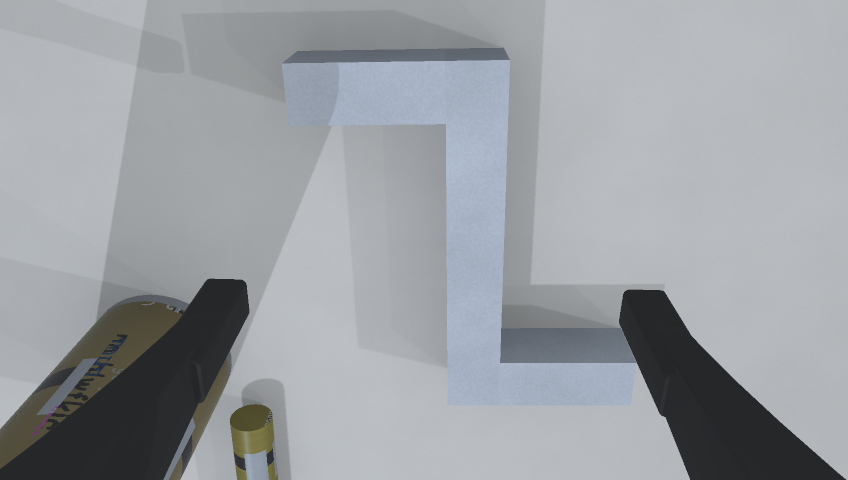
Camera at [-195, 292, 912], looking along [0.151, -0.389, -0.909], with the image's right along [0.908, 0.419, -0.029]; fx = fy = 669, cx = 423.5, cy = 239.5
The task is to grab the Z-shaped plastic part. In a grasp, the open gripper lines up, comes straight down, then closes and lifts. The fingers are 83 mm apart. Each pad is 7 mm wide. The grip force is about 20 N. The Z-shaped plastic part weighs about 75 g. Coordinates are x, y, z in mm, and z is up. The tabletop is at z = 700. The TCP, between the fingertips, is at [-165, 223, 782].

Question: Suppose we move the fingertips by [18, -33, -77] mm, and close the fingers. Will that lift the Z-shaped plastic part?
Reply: Yes.
